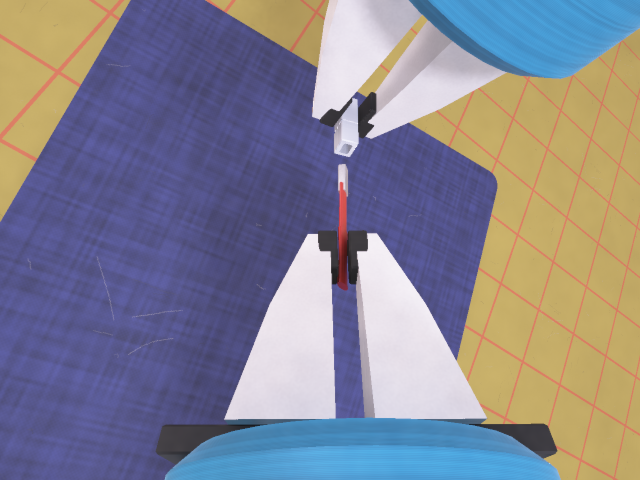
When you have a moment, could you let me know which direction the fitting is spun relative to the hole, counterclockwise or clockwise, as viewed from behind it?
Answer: Counterclockwise

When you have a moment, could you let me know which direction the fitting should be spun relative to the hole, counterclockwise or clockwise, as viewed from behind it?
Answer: Clockwise

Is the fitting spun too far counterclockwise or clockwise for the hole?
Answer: Counterclockwise

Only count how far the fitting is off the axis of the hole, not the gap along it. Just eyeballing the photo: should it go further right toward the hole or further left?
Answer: It should go further right.

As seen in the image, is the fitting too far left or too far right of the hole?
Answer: Too far left

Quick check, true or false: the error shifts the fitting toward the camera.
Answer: False
